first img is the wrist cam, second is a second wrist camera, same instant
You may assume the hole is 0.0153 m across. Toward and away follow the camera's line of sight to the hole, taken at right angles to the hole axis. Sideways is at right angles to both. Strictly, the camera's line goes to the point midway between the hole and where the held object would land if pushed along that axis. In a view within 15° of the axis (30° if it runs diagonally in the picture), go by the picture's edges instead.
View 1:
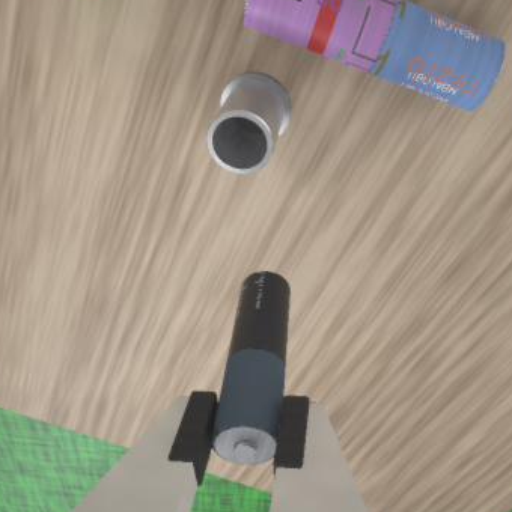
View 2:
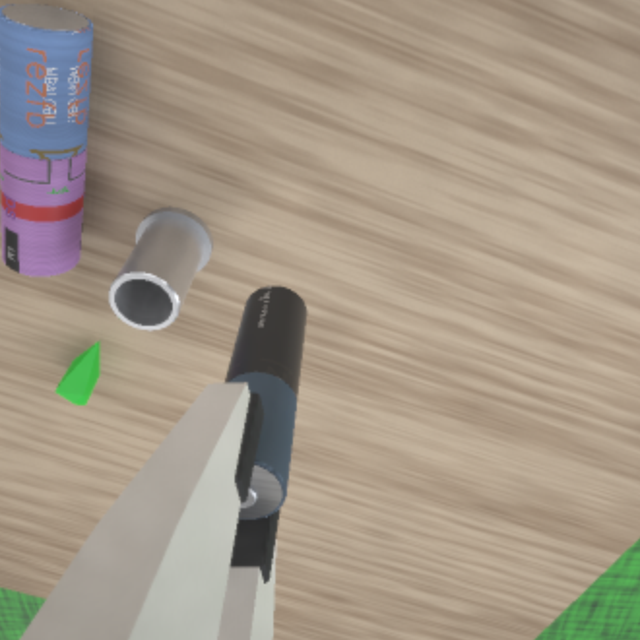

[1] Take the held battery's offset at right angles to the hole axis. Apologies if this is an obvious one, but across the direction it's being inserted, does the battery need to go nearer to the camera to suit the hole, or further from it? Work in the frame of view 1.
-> nearer

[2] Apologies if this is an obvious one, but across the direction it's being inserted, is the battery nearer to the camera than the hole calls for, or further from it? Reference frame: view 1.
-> further

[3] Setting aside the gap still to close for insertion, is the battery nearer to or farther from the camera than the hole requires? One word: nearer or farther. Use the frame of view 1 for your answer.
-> farther

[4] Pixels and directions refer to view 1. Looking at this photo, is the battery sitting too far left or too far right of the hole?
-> It's sitting too far right.

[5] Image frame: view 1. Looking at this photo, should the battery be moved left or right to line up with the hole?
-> It should be moved left.

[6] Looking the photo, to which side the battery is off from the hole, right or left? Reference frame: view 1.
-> Right

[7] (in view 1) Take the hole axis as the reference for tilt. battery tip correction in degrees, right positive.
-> 3
